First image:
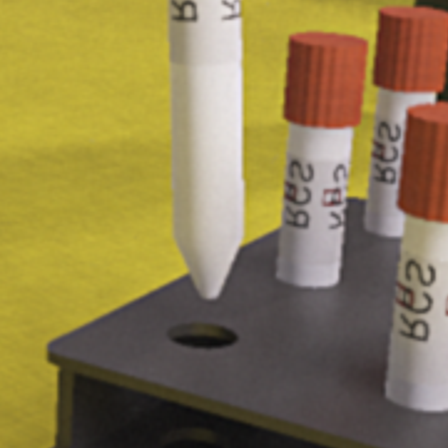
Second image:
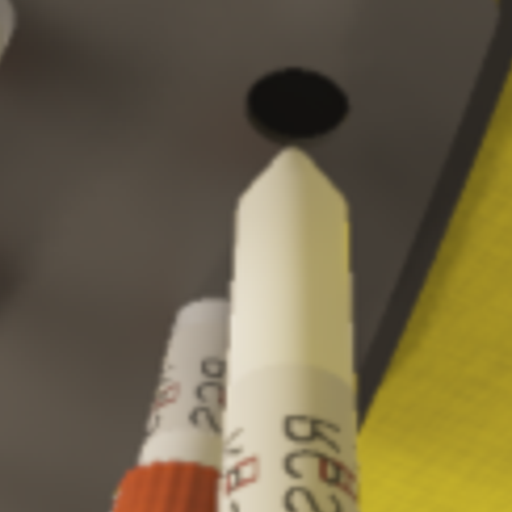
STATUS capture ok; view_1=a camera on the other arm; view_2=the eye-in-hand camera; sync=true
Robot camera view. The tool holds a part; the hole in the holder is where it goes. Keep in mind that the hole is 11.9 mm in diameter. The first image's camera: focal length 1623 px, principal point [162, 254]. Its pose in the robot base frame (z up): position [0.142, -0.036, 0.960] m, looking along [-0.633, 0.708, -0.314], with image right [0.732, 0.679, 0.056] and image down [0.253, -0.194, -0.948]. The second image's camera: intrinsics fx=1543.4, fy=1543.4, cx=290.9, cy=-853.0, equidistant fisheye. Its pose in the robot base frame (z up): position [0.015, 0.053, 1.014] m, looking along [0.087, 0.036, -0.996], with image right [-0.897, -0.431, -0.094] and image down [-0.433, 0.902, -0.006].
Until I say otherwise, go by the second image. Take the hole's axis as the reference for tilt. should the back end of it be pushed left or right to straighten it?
left

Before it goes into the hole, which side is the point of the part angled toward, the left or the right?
It's angled toward the left.

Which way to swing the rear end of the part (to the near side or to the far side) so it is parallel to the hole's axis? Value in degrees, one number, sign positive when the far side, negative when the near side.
0

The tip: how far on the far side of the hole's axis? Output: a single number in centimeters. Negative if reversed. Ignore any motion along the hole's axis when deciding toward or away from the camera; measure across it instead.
0.3
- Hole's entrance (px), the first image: [202, 335]
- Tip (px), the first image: [209, 295]
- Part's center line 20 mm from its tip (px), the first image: [207, 177]
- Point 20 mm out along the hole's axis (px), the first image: [210, 219]
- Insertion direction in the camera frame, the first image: [-0.06, 0.95, 0.31]
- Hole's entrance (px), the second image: [297, 108]
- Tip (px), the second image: [292, 158]
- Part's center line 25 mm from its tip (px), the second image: [291, 304]
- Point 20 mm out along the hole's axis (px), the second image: [279, 214]
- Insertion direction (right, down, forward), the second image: [0.09, 0.01, 1.00]
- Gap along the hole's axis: 0.6 cm
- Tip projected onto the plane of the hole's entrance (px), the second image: [297, 128]
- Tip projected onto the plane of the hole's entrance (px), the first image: [206, 329]

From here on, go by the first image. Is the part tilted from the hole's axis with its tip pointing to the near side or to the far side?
Near side

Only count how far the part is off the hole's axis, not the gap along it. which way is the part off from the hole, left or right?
right

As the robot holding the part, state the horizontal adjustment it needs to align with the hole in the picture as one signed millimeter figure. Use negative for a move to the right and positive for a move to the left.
+1 mm
